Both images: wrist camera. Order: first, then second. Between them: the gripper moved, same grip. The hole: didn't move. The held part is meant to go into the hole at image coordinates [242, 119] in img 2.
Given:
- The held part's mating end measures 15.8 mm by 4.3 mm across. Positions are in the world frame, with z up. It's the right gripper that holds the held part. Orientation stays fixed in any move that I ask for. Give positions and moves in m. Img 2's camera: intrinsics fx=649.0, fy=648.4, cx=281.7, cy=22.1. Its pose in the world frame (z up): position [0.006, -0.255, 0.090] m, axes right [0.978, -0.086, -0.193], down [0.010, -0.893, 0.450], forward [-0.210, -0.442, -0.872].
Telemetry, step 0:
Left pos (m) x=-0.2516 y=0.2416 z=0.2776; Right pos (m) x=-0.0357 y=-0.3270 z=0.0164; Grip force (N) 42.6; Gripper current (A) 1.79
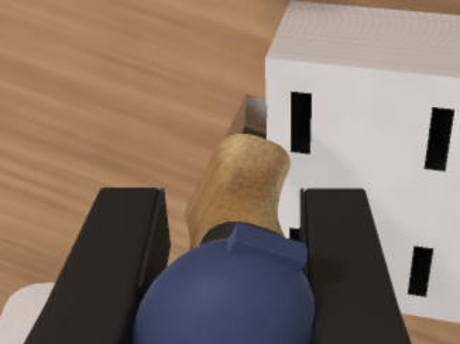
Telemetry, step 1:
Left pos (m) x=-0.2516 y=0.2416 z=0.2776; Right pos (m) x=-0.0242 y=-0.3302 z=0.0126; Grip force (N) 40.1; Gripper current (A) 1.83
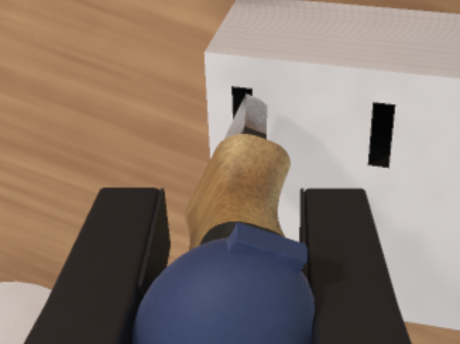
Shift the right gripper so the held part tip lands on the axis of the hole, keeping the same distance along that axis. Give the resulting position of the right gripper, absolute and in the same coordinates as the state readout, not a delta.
x=-0.0260 y=-0.3346 z=0.0126
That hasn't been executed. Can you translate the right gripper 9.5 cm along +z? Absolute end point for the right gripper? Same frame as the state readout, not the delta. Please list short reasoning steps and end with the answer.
Now at x=-0.0242 y=-0.3302 z=0.0126
Move by x=0.0000 y=0.0000 z=0.0950
x: -0.0242 + 0.0000 = -0.0242
y: -0.3302 + 0.0000 = -0.3302
z: 0.0126 + 0.0950 = 0.1076
Answer: x=-0.0242 y=-0.3302 z=0.1076
